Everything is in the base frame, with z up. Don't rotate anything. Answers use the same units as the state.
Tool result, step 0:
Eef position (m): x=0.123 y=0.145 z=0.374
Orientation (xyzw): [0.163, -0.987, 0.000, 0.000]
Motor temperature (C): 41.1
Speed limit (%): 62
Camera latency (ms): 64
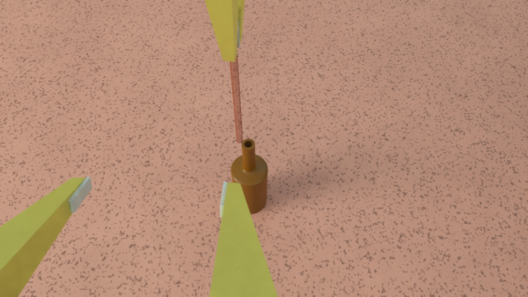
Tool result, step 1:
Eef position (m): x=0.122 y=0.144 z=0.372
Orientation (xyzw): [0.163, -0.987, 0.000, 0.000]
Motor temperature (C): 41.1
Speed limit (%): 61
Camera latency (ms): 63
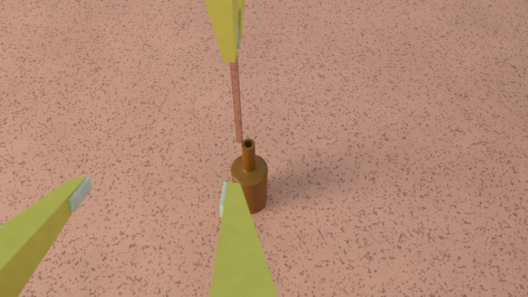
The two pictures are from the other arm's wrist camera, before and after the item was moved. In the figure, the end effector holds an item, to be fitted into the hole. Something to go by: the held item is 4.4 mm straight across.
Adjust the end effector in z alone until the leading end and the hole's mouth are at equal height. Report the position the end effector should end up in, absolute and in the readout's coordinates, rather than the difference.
x=0.122 y=0.144 z=0.370
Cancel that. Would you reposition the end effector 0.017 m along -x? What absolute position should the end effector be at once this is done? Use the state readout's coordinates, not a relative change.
x=0.105 y=0.144 z=0.372
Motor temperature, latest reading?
41.1 C
